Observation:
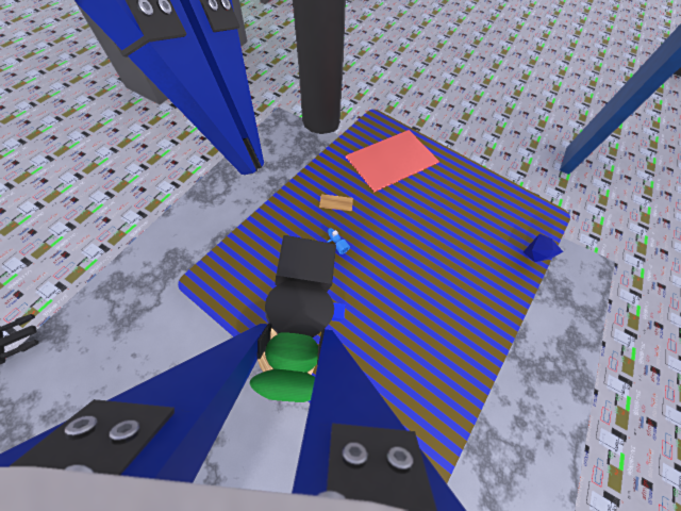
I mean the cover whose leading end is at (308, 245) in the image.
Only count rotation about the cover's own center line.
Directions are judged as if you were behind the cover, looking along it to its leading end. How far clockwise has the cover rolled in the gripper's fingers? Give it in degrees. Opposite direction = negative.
12.0

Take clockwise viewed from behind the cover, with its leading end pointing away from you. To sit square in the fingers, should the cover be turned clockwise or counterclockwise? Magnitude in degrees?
Counterclockwise, 12.0 degrees
